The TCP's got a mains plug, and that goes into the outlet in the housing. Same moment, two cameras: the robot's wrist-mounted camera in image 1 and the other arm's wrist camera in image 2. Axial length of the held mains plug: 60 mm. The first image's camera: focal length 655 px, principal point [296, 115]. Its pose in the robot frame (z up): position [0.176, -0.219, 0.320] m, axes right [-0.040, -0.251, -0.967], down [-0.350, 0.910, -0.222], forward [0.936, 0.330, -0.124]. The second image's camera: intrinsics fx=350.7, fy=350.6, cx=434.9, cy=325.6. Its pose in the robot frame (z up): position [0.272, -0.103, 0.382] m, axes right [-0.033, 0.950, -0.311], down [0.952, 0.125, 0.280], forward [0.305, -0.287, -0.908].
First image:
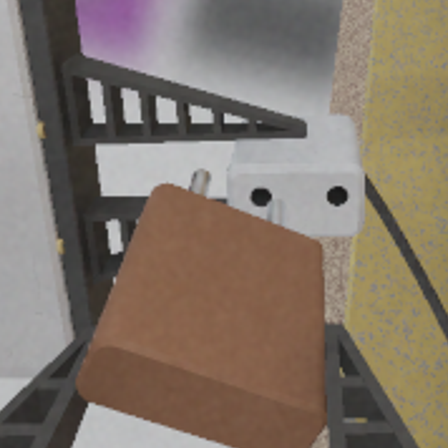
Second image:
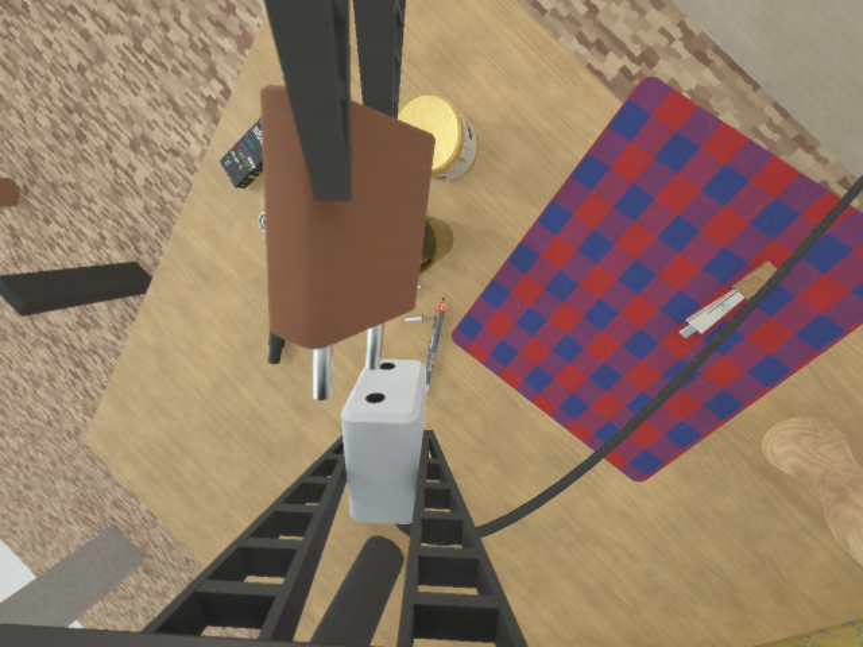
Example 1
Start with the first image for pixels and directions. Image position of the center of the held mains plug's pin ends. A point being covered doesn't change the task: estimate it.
[240, 190]

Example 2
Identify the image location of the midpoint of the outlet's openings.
[299, 196]

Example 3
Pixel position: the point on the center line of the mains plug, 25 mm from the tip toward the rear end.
[228, 259]

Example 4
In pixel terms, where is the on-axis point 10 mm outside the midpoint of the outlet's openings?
[298, 216]

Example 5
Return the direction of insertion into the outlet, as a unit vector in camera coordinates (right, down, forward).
[0.01, -0.34, 0.94]

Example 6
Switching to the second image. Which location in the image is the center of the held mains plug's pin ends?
[349, 380]

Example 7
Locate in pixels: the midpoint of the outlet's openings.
[381, 380]

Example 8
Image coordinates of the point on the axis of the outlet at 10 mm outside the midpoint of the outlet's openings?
[380, 350]

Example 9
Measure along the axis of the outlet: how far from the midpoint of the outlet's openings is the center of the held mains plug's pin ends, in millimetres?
7.5 mm

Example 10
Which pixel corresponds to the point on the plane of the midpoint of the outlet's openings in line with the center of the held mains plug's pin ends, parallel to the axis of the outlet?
[351, 405]

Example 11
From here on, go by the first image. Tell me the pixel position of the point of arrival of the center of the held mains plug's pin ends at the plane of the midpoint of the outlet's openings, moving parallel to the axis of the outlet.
[242, 177]

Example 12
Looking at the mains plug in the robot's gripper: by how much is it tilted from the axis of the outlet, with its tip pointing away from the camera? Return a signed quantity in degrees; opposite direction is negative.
-6.9

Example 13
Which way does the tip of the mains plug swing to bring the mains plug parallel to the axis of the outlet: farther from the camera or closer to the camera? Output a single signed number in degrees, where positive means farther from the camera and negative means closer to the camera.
+6.9

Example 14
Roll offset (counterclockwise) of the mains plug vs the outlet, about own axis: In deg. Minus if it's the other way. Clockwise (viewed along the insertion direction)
-26.2

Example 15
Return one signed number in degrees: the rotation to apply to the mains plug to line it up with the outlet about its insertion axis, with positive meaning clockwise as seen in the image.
-26.2

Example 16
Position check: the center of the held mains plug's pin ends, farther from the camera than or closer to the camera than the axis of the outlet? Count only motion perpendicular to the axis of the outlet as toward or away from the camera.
closer

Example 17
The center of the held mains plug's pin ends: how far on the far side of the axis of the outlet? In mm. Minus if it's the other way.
-3.6

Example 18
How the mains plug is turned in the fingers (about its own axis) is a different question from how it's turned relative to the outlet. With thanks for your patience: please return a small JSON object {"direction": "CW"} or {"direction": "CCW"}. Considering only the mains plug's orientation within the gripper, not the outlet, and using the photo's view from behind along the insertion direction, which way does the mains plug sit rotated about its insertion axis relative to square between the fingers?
{"direction": "CW"}

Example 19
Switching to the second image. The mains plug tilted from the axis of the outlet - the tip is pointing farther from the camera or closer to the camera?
farther

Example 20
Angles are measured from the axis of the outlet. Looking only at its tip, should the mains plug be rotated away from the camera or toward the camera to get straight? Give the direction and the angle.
Toward the camera, 2.2°
